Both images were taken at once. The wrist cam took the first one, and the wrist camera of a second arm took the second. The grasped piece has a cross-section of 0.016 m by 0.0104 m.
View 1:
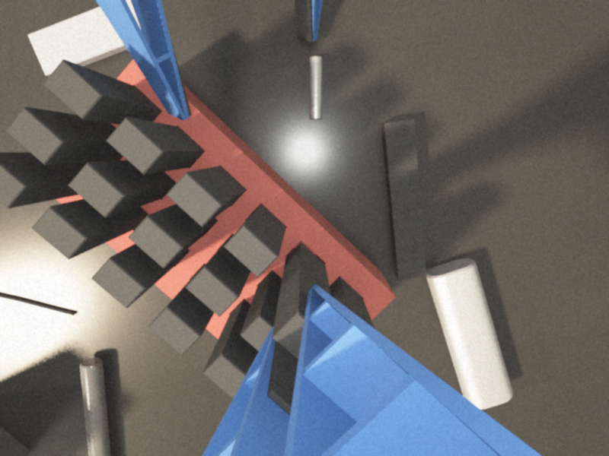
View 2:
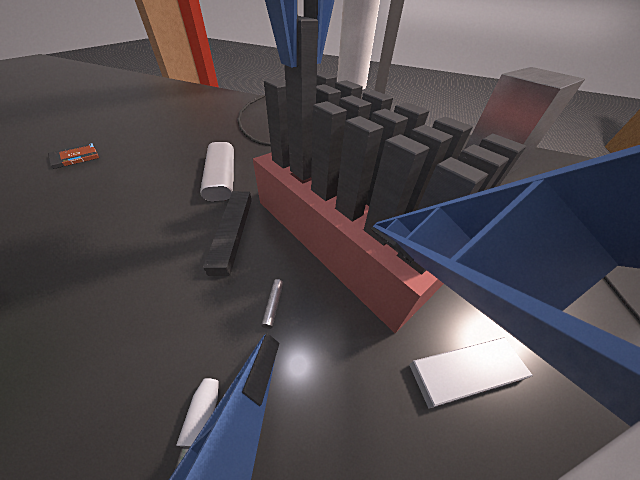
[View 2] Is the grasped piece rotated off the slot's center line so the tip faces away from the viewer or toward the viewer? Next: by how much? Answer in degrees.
0°
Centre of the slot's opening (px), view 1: (305, 260)
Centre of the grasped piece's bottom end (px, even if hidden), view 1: (305, 261)
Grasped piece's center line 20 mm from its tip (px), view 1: (305, 273)
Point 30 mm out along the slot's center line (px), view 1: (305, 278)
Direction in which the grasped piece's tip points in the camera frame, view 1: [0.00, -0.18, 0.98]
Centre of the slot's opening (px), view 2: (302, 176)
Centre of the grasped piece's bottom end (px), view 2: (301, 174)
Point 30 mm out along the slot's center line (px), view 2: (301, 137)
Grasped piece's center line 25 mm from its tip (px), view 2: (301, 142)
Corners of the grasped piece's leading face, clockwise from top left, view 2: (291, 171), (301, 167), (313, 176), (303, 180)
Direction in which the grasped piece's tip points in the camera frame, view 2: [-0.05, 0.69, 0.73]
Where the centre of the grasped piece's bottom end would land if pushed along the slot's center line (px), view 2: (302, 176)
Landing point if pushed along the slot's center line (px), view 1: (305, 260)
